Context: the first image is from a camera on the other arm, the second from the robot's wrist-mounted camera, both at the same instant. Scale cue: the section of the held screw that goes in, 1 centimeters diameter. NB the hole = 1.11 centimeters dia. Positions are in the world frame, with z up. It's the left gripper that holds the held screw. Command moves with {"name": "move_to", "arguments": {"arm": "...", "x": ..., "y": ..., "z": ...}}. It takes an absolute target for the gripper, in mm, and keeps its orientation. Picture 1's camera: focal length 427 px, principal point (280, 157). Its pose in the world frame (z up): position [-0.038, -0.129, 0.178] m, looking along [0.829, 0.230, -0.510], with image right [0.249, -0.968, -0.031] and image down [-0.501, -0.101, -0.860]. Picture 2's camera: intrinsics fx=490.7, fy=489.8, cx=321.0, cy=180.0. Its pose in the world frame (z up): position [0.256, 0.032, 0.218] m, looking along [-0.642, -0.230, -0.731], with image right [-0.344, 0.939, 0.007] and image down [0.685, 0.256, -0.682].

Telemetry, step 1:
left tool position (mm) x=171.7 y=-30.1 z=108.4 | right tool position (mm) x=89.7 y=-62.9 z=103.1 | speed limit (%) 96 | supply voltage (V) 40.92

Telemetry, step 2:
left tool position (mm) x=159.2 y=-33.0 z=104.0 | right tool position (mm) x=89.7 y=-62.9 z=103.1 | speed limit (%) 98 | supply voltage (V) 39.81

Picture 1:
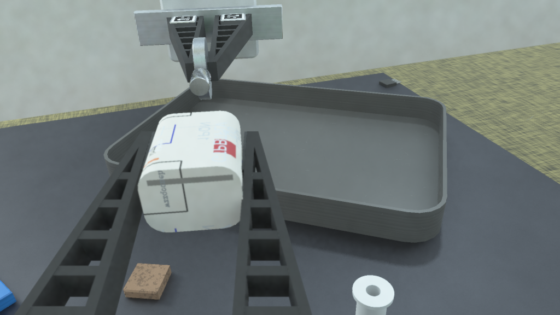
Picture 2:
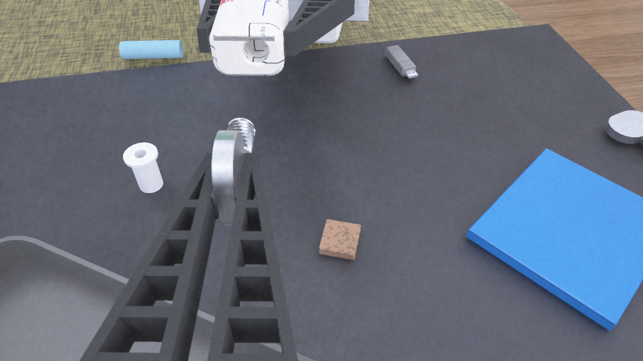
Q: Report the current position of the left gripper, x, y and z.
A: x=159.2 y=-33.0 z=104.0
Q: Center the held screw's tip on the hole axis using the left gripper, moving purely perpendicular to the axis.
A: {"name": "move_to", "arguments": {"arm": "left", "x": 159.2, "y": -33.0, "z": 104.0}}
